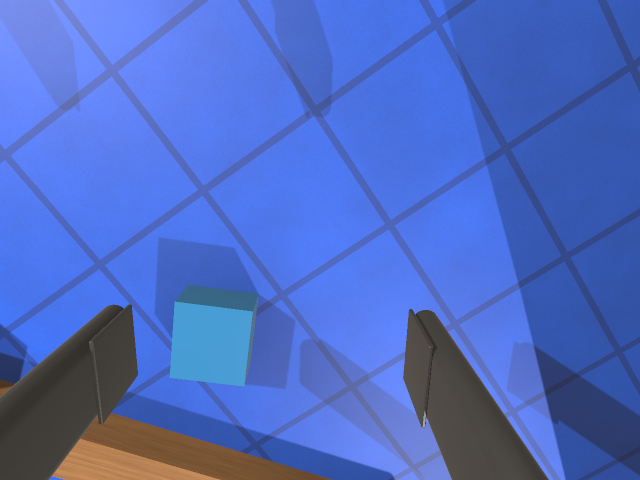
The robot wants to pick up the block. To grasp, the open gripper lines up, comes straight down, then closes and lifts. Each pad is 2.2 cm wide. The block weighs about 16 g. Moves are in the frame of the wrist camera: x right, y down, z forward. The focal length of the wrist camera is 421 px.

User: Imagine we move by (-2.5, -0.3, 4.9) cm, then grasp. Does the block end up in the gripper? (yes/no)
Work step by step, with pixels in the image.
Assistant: Open fingertips: (127, 302) and (319, 305)
Their height above the table: 1.2 cm
Way in: clear.
The fingers overlap it by 0.6 cm from their tips.
Width at the pads: 3.0 cm
Once gripped, the pads press on it head-on.
Weight: about 16 g
Center of mass: (215, 334), 1.2 cm horizontally from the middle of where it's gripped
The pads can hold that.
Answer: yes

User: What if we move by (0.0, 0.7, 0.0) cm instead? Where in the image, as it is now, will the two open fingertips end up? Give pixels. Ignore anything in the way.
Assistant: (135, 364) and (405, 368)

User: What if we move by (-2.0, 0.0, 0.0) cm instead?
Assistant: (64, 340) and (335, 344)

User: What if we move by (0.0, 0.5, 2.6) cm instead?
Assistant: (168, 336) and (389, 339)
